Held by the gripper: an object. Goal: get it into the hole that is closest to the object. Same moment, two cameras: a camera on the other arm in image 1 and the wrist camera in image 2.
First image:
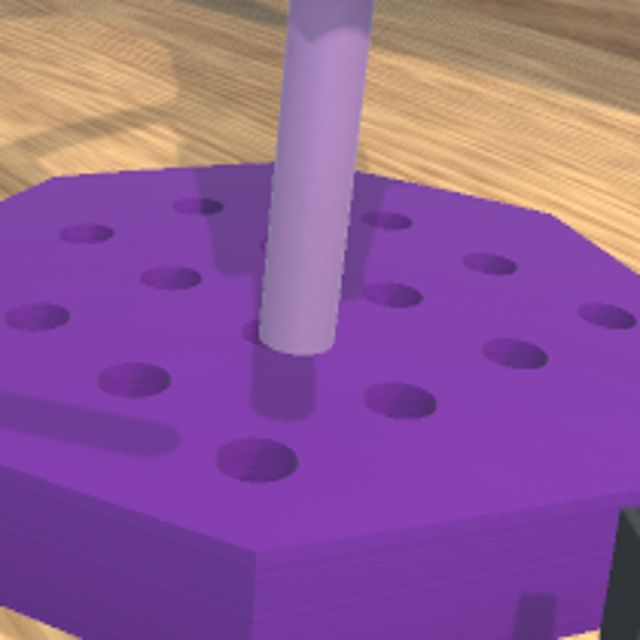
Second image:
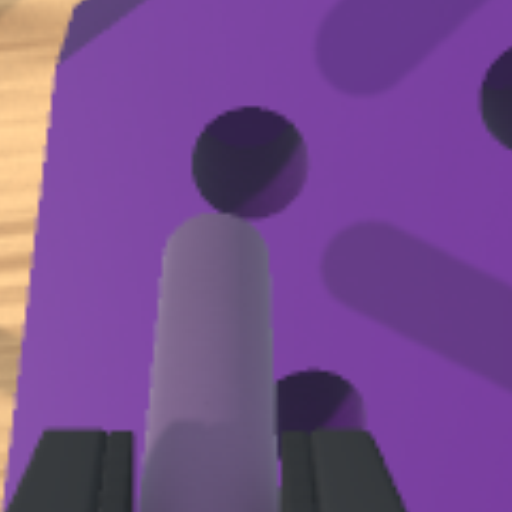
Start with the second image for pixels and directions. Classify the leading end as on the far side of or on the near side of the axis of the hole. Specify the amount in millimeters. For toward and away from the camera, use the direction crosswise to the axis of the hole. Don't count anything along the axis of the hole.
far side, 3 mm
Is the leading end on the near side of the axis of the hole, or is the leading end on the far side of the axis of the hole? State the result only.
far side
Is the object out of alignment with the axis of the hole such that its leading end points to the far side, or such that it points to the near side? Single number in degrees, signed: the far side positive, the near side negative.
-2
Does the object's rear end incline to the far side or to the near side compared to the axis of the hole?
far side
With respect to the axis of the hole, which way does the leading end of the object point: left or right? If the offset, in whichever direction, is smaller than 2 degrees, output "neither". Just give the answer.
neither
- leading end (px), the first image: x=296, y=338
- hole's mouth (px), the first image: x=256, y=459
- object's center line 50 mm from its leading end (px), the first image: x=331, y=7
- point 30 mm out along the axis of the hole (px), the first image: x=265, y=288
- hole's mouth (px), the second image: x=250, y=164
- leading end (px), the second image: x=216, y=262
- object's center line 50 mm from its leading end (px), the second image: x=209, y=497
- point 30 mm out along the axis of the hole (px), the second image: x=255, y=254
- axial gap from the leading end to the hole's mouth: 23 mm
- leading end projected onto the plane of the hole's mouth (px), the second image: x=215, y=192
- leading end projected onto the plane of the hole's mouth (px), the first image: x=287, y=467
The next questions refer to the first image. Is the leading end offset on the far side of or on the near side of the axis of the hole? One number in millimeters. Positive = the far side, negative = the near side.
-2
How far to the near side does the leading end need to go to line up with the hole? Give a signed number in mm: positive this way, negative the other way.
-2
